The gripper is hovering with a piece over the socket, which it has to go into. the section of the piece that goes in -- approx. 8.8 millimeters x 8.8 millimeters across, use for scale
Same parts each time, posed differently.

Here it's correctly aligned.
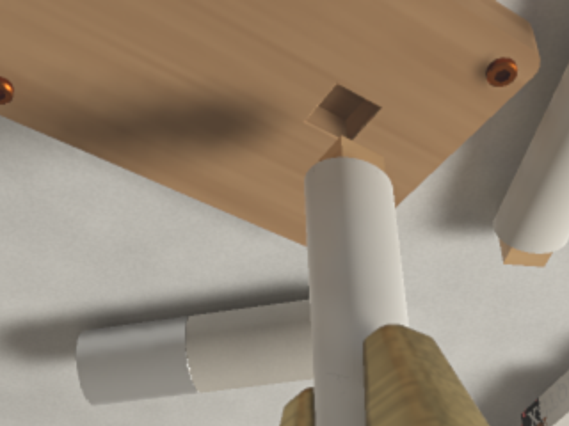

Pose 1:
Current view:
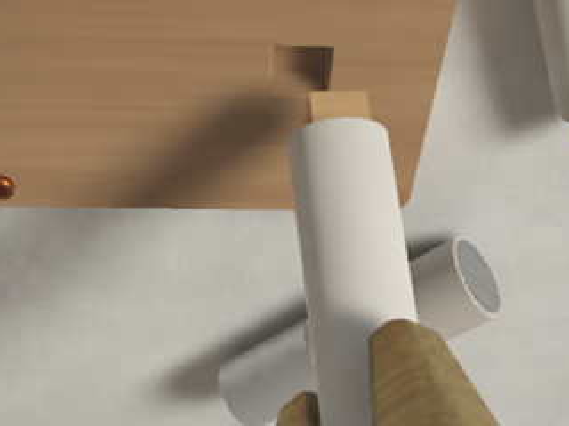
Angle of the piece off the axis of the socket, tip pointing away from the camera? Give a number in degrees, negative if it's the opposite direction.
-16
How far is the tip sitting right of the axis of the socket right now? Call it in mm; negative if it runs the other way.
4.6
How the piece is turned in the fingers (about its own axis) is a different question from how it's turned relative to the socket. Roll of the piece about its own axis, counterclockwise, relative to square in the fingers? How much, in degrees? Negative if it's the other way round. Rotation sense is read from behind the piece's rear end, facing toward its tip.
28
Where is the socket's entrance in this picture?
(300, 72)

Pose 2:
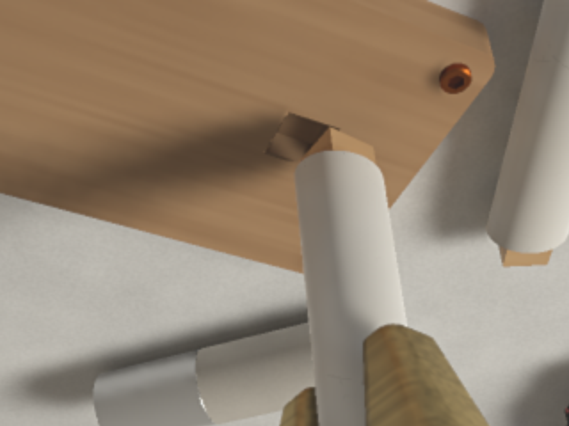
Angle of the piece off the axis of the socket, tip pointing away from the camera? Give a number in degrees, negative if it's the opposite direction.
-3
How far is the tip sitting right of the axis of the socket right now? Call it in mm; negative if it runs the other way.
5.5
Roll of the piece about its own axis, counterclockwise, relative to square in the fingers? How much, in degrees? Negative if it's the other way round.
0
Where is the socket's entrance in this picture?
(301, 141)

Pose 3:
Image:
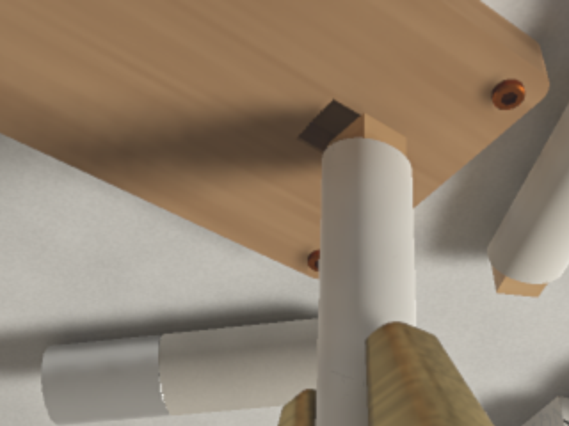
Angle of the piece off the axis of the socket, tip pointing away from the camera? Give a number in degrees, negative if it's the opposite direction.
-5
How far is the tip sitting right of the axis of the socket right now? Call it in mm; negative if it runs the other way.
4.7
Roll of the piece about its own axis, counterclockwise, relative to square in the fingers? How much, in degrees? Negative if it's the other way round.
-3
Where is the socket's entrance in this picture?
(337, 132)

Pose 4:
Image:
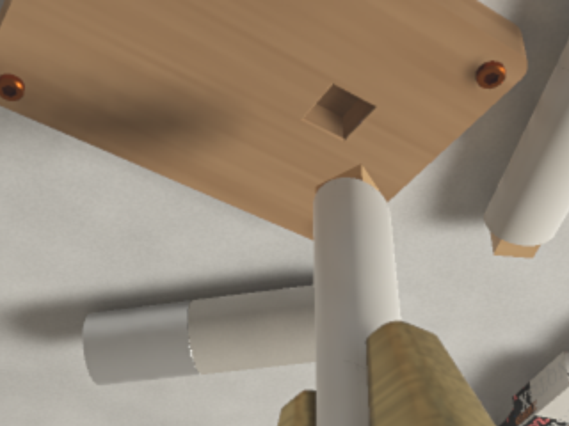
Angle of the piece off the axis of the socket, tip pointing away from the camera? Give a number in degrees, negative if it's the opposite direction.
9
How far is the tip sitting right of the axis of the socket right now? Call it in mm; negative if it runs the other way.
1.3
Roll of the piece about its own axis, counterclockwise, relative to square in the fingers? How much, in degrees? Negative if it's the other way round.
-25
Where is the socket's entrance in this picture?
(338, 113)

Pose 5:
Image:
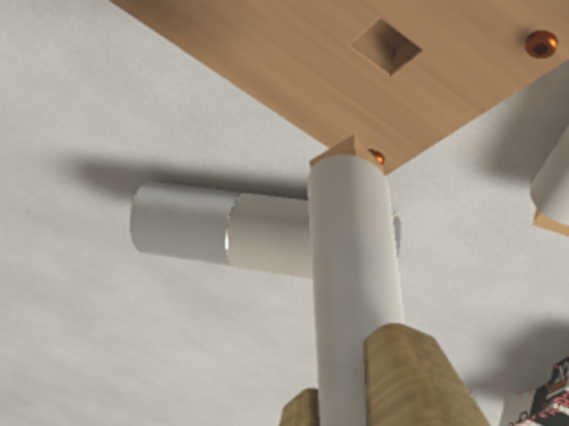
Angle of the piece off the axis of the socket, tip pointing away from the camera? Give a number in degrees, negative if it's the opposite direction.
13
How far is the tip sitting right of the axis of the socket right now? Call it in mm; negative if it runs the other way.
0.0
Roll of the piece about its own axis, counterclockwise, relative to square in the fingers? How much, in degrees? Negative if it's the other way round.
-19
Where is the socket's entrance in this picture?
(384, 48)

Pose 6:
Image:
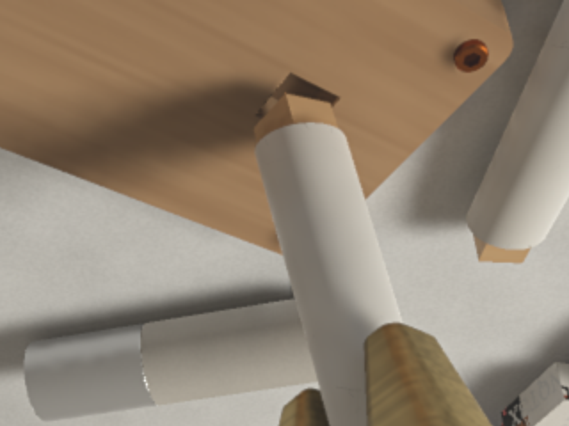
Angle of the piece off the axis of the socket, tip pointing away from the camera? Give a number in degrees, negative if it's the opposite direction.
-15
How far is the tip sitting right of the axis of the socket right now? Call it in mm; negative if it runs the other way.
-1.1
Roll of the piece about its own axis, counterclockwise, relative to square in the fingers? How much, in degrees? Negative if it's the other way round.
1
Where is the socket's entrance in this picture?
(297, 106)

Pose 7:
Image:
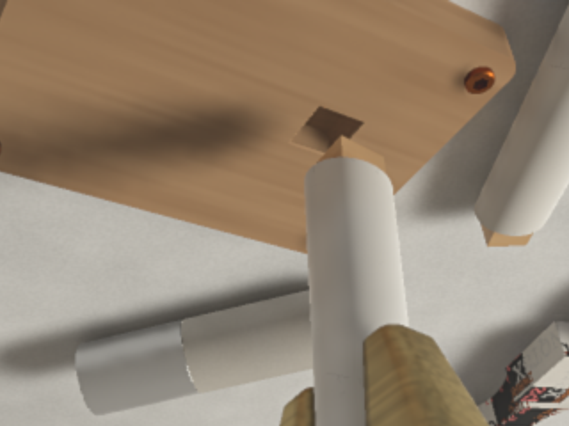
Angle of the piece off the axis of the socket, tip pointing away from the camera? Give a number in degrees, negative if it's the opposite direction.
6
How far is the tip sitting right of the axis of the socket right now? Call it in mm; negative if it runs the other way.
2.3
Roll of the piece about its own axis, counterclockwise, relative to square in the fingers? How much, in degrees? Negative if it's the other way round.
0
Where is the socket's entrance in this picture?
(326, 132)
